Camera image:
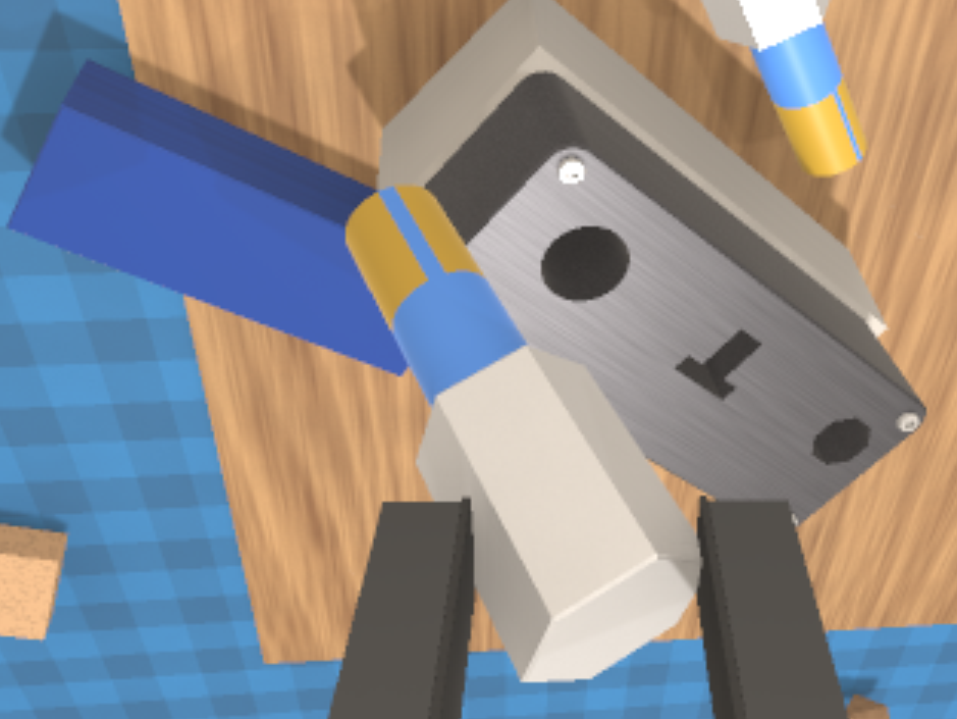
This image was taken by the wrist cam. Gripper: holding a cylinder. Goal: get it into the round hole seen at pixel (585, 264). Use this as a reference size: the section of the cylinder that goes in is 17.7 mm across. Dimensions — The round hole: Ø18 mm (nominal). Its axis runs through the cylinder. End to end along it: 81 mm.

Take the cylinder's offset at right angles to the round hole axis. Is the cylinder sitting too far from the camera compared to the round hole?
No
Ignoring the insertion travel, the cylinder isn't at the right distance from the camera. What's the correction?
Move it farther from the camera.
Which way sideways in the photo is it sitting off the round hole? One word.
left
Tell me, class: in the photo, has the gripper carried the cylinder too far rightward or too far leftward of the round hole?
It has carried it too far leftward.
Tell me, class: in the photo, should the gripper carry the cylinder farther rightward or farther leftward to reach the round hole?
It should carry it farther rightward.
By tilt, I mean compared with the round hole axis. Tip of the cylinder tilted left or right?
Left
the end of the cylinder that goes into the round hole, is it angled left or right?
left
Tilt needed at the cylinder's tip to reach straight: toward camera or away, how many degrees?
Away, 15°
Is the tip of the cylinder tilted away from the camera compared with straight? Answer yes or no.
no
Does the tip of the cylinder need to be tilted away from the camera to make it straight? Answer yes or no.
yes
